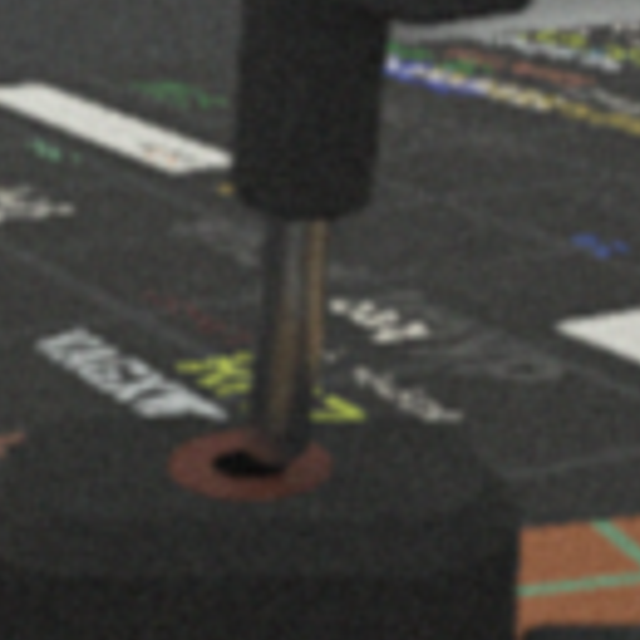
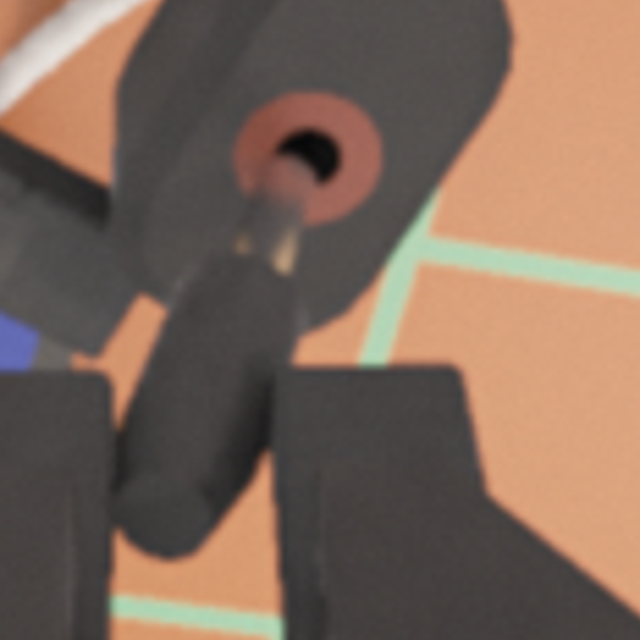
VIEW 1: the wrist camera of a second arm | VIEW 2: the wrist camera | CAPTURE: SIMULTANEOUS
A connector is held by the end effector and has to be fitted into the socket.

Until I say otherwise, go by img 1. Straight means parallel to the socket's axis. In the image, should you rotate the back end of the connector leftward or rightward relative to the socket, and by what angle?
Leftward, 4°

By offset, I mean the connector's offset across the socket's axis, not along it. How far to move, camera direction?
0.7 mm away from the camera.

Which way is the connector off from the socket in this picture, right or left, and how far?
Right, 1.5 mm

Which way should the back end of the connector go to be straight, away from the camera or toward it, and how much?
Away from the camera, 12 degrees.

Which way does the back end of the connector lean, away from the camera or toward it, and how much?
Toward the camera, 12 degrees.

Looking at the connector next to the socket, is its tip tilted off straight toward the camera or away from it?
Its tip is tilted off away from the camera.
